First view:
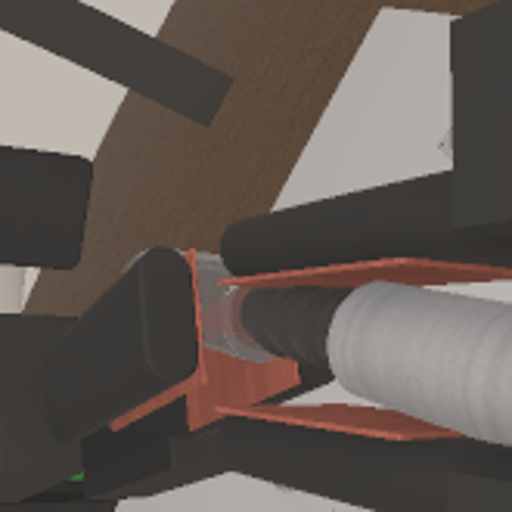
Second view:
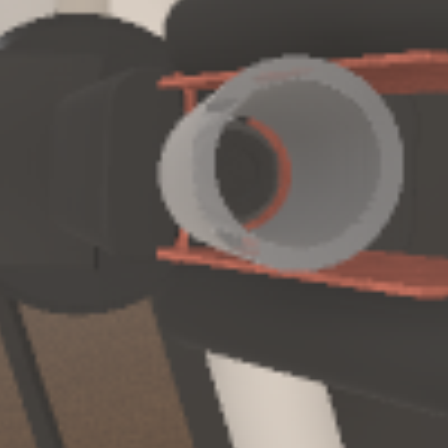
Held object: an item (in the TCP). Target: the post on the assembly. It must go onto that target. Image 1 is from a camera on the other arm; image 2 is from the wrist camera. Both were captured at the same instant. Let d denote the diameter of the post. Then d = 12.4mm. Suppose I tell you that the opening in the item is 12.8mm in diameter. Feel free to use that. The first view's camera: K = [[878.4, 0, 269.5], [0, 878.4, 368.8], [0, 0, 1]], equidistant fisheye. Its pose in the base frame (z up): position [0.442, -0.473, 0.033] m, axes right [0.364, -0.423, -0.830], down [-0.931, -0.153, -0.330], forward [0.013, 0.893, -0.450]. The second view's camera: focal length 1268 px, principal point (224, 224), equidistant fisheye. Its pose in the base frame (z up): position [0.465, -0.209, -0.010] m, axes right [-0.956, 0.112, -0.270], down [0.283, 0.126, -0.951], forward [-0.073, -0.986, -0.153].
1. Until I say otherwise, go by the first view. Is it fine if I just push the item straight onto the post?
Yes. It's lined up and straight, so push it straight on.
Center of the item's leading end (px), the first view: (266, 311)
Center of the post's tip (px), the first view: (267, 312)
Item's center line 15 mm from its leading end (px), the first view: (221, 302)
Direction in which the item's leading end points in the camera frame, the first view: [0.51, 0.16, -0.84]
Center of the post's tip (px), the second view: (233, 174)
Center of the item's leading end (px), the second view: (233, 173)
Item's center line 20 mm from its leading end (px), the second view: (258, 170)
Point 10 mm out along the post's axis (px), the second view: (242, 174)
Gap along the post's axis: 0 mm
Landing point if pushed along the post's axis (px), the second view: (233, 173)
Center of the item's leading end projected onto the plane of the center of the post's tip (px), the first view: (267, 312)
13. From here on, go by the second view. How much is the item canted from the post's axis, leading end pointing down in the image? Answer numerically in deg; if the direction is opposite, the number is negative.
+1
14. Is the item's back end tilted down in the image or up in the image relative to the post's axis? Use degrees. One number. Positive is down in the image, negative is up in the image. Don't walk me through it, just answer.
-1
